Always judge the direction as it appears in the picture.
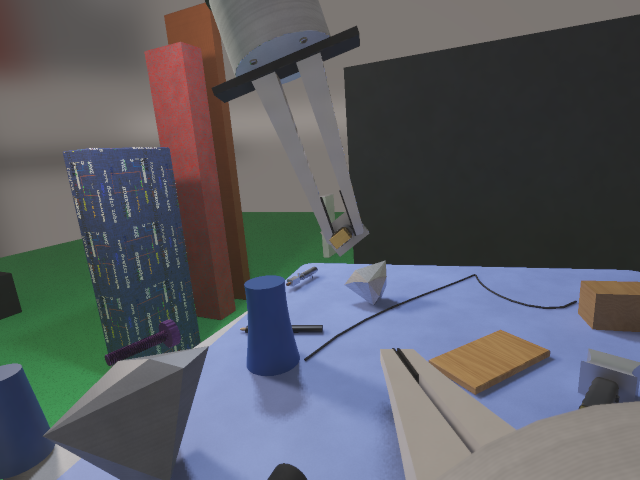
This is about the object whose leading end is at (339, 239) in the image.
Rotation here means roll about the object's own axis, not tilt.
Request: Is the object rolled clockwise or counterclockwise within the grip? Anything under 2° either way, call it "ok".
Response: counterclockwise
